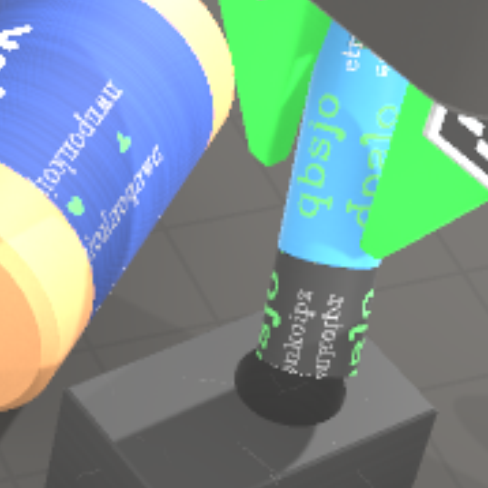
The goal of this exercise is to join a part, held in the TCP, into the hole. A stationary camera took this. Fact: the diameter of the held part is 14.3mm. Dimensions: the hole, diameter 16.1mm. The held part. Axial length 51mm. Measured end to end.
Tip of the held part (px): (306, 364)
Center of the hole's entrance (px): (290, 384)
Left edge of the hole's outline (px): (235, 369)
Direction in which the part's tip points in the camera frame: [-0.15, 0.95, 0.28]
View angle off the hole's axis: 45°
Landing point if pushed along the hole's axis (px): (298, 392)
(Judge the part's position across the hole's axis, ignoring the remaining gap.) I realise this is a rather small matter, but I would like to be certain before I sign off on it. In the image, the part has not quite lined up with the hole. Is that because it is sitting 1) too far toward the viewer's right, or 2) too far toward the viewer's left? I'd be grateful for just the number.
1
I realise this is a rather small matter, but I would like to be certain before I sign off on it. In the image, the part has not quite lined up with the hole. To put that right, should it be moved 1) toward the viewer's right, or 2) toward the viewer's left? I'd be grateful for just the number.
2
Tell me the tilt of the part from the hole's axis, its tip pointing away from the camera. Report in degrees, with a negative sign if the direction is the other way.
-32
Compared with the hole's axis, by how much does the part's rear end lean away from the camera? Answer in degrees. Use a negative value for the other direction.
32
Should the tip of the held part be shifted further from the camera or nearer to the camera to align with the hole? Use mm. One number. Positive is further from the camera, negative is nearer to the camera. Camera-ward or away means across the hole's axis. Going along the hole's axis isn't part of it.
1.1
